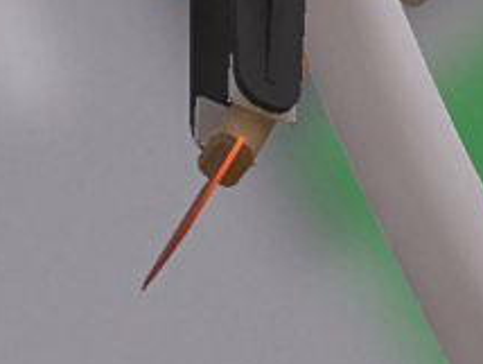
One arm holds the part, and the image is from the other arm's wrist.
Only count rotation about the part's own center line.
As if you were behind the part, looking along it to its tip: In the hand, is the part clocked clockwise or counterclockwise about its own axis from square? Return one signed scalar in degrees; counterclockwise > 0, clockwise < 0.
-4
